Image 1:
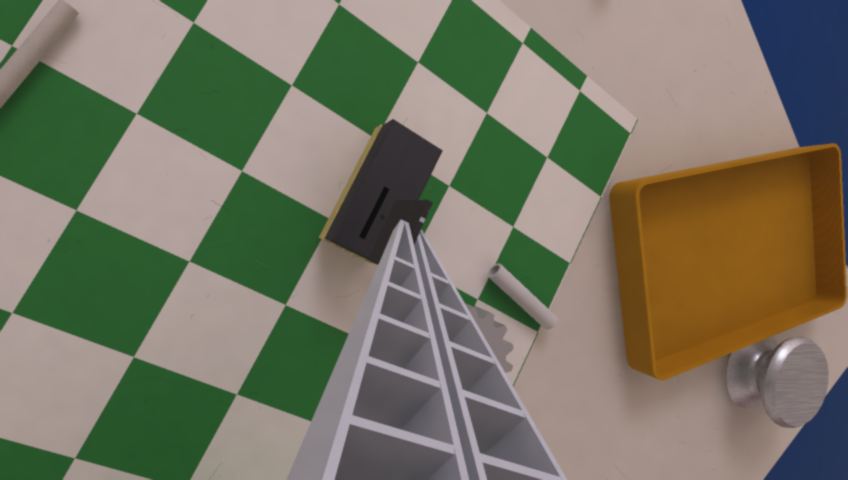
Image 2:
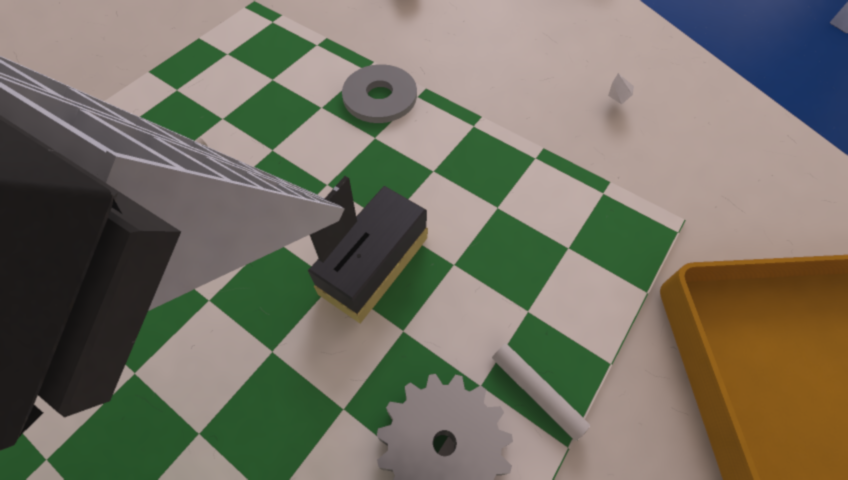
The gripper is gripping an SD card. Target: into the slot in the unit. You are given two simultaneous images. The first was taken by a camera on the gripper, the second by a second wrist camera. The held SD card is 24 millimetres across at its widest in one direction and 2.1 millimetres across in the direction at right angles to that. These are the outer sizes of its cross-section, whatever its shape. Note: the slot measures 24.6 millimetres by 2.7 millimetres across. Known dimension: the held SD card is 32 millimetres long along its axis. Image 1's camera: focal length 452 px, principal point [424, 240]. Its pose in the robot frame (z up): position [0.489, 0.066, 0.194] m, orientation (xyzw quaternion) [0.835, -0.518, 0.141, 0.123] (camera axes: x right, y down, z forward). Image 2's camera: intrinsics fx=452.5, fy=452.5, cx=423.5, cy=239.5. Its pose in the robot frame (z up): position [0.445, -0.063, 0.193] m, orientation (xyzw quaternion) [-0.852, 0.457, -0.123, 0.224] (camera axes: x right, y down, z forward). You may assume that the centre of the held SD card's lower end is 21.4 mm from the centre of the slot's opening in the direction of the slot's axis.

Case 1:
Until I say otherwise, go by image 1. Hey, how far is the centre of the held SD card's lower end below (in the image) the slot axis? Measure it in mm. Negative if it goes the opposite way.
6.4

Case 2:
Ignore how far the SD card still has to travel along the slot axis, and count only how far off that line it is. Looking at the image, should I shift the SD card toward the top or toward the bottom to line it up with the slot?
Shift it toward the top of the image.

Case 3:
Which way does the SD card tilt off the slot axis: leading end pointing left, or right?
left

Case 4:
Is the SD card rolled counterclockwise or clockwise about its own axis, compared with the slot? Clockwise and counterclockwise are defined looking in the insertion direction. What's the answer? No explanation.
counterclockwise

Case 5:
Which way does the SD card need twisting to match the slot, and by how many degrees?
Clockwise, 2°
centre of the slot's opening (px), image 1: [374, 212]
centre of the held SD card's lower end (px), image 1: [384, 229]
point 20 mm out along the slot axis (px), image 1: [387, 212]
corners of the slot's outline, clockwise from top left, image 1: [384, 186], [389, 189], [364, 239], [358, 236]
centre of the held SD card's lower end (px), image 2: [338, 240]
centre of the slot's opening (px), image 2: [352, 251]
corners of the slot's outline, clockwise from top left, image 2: [365, 231], [370, 234], [337, 272], [333, 269]
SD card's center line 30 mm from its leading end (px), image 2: [328, 201]
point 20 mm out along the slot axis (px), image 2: [345, 229]
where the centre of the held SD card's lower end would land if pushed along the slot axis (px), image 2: [346, 263]
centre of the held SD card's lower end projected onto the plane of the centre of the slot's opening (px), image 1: [370, 227]
